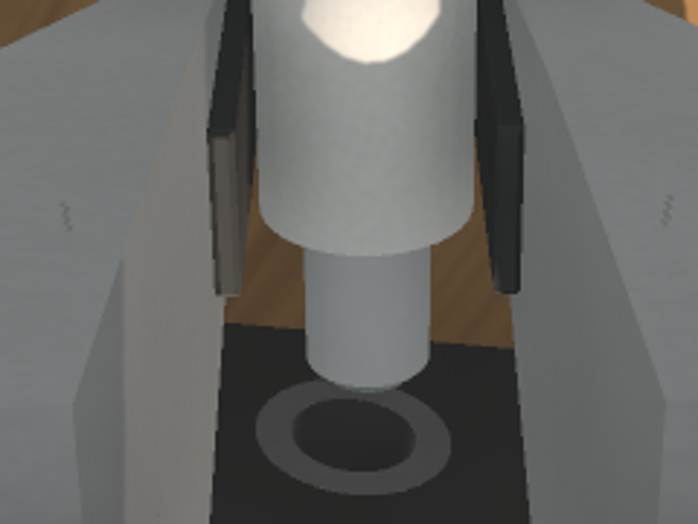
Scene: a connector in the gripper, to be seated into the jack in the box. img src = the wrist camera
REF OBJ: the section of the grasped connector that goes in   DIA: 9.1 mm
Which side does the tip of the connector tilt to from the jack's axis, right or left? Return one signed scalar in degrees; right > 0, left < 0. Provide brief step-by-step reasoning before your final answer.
Tip at [368, 368]
20 mm back along its center line: [365, 126]
If it were straight, that would be at [399, 128]
The difference has a component of 33.8 px left
At about 14.33 px/mm, that's 33.8 / 14.33 = 2.4 mm
Its tail end leans asin(2.4 / 20) = 7° that way, so its tip points right
=> 7
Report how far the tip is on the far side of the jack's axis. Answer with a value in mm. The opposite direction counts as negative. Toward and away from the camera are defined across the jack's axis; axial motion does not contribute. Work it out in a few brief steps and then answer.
Tip at [368, 368], jack at [353, 434]
Gap along the axis ≈ 6.4 mm
Pushed straight in, it lands at [359, 439]
Its miss has a component of 3.7 px toward the camera
Scale that way ≈ 7.65 px/mm
Offset = 3.7 / 7.65 = 0.5 mm
=> -0.5
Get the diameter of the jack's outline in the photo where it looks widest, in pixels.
125
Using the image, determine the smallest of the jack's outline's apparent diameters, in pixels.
72
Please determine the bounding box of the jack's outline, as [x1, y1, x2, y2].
[291, 398, 415, 472]
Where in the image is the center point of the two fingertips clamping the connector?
[364, 31]
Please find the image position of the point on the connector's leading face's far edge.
[371, 345]
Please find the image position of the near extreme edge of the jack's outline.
[348, 471]
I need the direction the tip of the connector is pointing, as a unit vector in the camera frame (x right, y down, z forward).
[0.01, 0.89, 0.45]
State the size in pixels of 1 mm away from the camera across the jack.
7.6
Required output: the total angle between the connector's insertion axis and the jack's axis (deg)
7
